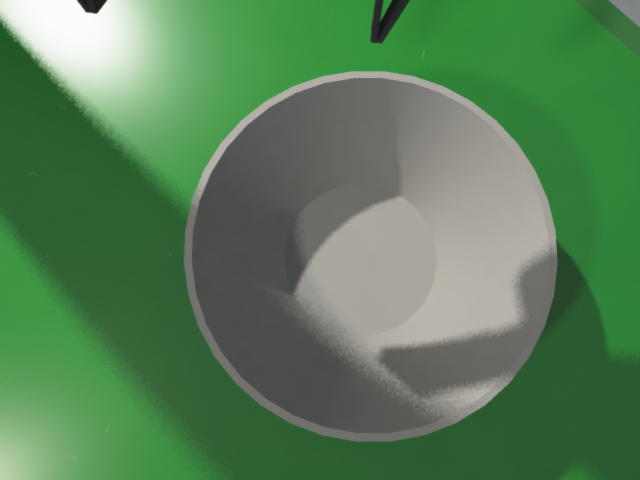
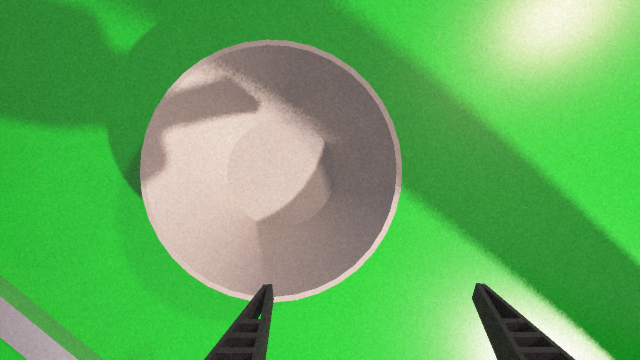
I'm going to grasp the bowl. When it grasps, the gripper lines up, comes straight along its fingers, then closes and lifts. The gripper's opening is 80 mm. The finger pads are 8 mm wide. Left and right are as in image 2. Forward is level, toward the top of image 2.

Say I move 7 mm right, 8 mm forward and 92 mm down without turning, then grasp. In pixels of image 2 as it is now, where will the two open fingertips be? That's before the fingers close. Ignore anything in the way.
(304, 236) and (424, 235)

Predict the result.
It swings in the fingers, since they grip too far from its center of mass.

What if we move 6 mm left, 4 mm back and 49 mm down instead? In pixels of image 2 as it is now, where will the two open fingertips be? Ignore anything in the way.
(275, 270) and (423, 269)

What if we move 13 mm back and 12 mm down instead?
(277, 312) and (461, 312)

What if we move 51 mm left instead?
(146, 291) and (344, 290)

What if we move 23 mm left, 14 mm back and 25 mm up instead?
(191, 356) and (435, 356)
